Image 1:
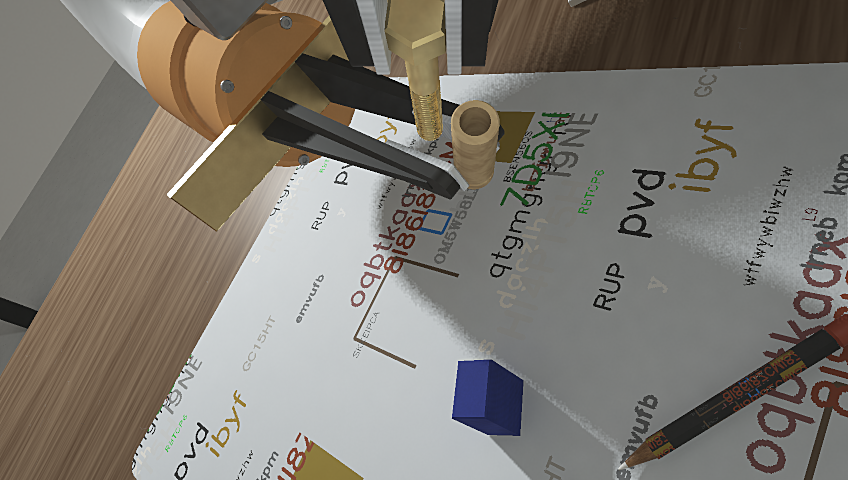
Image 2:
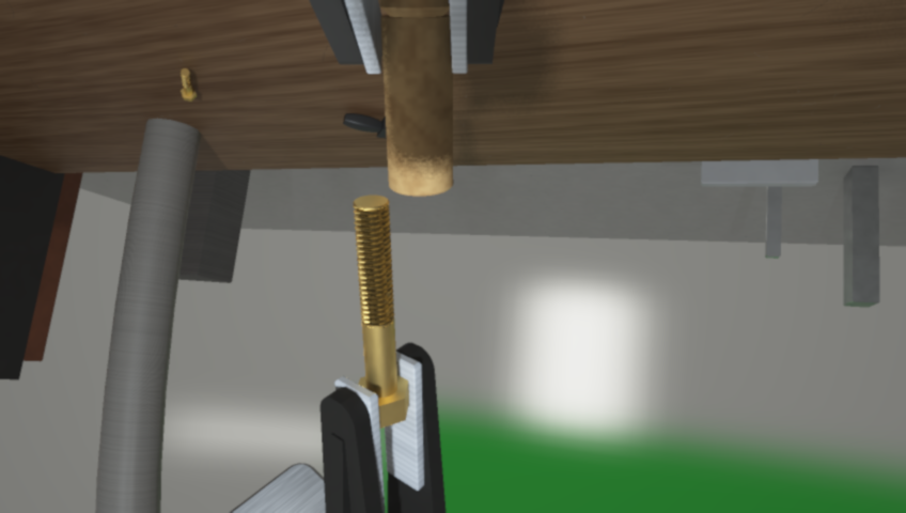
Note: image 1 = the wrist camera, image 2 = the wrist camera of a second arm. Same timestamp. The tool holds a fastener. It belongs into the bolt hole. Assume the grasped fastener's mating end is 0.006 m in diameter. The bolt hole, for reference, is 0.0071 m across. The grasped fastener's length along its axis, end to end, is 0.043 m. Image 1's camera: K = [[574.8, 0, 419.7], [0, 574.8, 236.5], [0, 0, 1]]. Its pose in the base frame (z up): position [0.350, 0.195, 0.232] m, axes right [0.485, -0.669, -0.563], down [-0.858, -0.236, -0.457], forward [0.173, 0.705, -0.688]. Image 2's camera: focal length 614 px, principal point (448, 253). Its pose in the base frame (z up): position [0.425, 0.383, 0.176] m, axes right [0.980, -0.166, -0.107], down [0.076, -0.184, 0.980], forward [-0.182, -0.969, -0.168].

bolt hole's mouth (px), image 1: (475, 121)
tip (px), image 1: (429, 129)
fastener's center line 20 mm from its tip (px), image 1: (424, 87)
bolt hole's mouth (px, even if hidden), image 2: (421, 186)
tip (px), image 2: (371, 201)
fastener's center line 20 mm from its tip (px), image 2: (377, 307)
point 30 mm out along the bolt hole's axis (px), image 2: (425, 336)
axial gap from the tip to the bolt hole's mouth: 0 mm
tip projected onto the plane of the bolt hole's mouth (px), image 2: (371, 199)
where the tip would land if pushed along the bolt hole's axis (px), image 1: (430, 129)
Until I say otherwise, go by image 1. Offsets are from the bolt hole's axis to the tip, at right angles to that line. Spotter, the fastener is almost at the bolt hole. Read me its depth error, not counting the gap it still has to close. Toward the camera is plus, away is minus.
+1 mm
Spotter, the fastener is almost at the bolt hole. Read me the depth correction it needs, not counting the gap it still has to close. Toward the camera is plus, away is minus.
-1 mm
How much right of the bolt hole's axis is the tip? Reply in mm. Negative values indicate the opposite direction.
-10
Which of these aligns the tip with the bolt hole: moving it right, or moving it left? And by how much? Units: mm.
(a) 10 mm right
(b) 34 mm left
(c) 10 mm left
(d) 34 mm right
a
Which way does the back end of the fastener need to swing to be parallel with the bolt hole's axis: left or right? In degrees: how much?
1° left
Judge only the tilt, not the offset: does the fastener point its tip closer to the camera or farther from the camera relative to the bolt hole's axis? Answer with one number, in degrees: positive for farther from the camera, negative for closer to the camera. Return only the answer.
1
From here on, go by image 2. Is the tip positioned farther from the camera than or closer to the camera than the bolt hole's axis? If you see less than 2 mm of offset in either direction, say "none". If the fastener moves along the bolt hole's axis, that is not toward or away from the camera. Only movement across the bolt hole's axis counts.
closer
